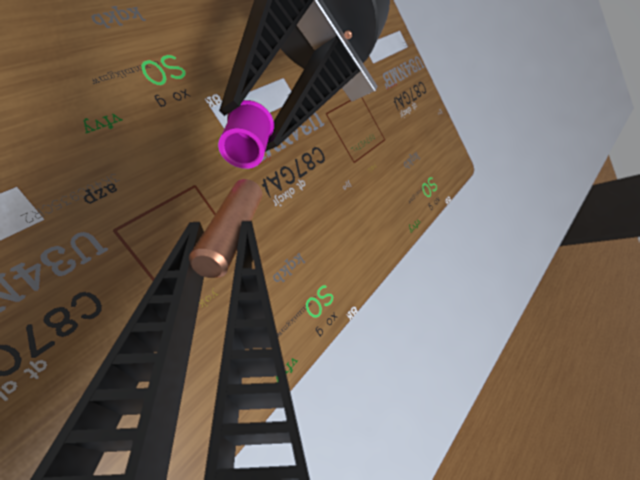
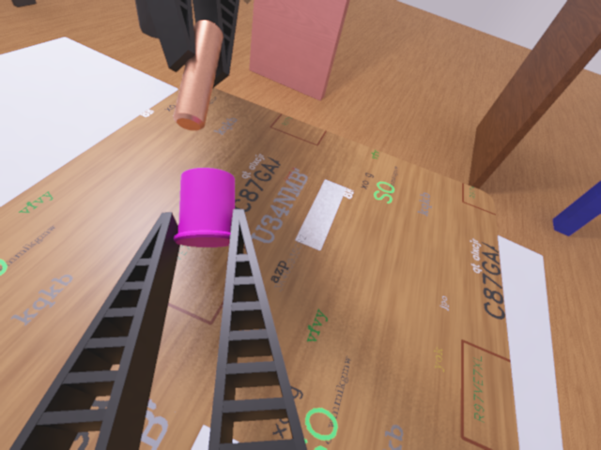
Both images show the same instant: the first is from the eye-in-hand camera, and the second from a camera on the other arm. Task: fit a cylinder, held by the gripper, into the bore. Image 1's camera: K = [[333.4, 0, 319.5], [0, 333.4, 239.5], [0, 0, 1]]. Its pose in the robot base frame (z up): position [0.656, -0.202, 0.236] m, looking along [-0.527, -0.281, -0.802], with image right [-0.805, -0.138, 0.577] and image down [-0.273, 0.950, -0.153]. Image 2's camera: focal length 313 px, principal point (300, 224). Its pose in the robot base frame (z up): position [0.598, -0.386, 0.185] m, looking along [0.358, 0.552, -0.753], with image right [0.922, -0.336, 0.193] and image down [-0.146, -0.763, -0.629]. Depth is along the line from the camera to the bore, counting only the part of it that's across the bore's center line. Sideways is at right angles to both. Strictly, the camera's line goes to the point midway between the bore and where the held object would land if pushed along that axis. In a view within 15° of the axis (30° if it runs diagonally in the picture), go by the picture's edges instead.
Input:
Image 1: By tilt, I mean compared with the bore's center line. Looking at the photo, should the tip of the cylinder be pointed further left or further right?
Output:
It should be pointed further left.
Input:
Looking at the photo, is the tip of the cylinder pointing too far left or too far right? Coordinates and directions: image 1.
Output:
It's pointing too far right.
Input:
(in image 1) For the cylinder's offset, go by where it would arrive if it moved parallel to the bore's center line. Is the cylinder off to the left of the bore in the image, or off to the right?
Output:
It's off to the right.
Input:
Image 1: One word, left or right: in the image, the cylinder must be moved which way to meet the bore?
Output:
left
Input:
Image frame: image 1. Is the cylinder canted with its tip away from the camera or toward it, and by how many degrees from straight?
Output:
Tip away from the camera, 5°
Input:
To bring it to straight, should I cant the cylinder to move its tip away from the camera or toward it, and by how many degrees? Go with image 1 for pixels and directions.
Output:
Tip toward the camera, 5°
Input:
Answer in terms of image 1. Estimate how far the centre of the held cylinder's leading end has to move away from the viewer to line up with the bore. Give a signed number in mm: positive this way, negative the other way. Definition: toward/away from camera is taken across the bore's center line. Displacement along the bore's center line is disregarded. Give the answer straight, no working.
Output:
-2.7
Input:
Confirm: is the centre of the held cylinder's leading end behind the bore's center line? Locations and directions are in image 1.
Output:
yes
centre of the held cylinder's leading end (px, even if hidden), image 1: (248, 190)
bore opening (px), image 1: (241, 149)
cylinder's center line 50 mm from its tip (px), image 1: (207, 266)
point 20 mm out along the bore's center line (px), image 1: (233, 173)
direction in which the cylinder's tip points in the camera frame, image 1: [0.11, -0.62, 0.78]
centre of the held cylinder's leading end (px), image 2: (188, 124)
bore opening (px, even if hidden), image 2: (208, 178)
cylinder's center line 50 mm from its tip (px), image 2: (209, 30)
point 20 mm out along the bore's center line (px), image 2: (209, 136)
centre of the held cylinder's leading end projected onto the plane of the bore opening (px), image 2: (186, 177)
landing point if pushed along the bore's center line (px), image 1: (256, 159)
